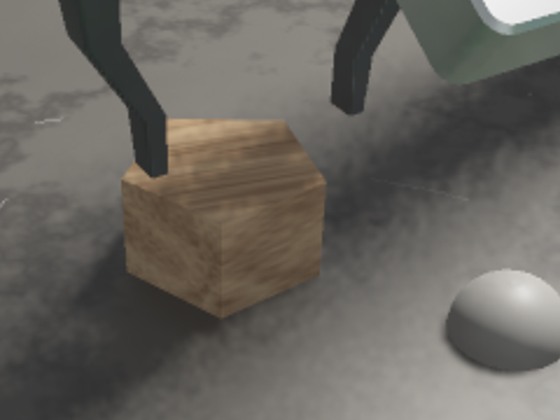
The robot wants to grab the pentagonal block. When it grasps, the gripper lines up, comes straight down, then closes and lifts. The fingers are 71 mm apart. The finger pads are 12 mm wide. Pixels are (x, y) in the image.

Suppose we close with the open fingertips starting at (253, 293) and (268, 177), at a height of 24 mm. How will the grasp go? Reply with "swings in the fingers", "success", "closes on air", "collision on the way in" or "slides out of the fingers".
collision on the way in
